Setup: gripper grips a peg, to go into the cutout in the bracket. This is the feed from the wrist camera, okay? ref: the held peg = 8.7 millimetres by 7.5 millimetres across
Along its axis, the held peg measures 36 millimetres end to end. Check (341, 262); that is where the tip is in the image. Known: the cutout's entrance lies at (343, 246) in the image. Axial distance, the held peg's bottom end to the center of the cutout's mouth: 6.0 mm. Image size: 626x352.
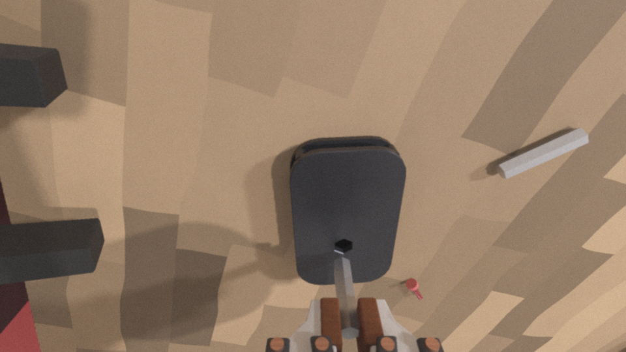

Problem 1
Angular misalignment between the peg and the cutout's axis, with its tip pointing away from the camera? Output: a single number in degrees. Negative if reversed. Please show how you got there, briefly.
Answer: Tip at (341, 262)
30 mm back along its center line: (347, 318)
If it were straight, that would be at (351, 320)
The difference has a component of 2.5 px towards the camera
At about 1.45 px/mm, that's 2.5 / 1.45 = 1.7 mm
Its back end leans asin(1.7 / 30) = 3° that way, so its tip points away from the camera
=> 3
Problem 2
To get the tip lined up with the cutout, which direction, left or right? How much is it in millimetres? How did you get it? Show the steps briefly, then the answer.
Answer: Tip at (341, 262), cutout at (343, 246)
Gap along the axis ≈ 6.0 mm
Pushed straight in, it lands at (339, 253)
Its miss has a component of 5.0 px left
Scale that way ≈ 2.0 px/mm
Offset = 5.0 / 2.0 = 2.5 mm
=> 2.5 mm right
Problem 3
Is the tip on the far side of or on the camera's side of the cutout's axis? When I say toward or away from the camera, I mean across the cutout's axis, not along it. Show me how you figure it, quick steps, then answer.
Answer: Tip at (341, 262), cutout at (343, 246)
Gap along the axis ≈ 6.0 mm
Pushed straight in, it lands at (339, 253)
Its miss has a component of 6.6 px away from the camera
Scale that way ≈ 1.41 px/mm
Offset = 6.6 / 1.41 = 4.7 mm
=> Far side
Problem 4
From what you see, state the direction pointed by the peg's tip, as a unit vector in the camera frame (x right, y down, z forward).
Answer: [0.00, -0.49, 0.87]
